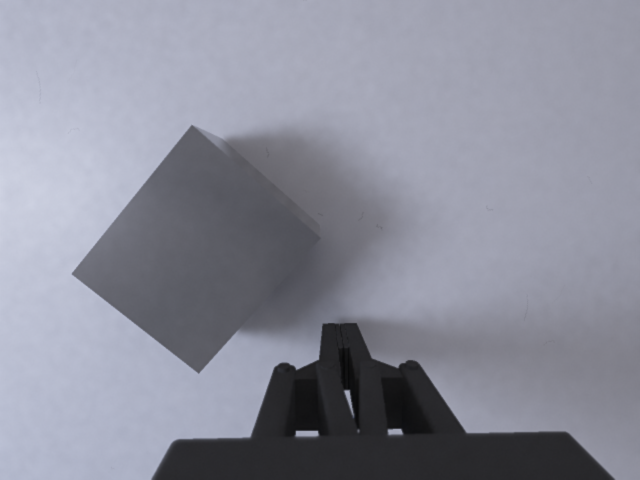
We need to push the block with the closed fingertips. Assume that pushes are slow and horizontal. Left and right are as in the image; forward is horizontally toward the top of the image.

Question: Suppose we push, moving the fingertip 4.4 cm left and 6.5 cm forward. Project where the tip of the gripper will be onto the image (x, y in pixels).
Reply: (244, 205)

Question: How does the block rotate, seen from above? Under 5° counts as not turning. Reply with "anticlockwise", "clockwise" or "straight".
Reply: anticlockwise

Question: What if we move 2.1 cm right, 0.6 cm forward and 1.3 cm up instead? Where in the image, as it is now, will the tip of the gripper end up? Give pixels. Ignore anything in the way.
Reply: (388, 341)
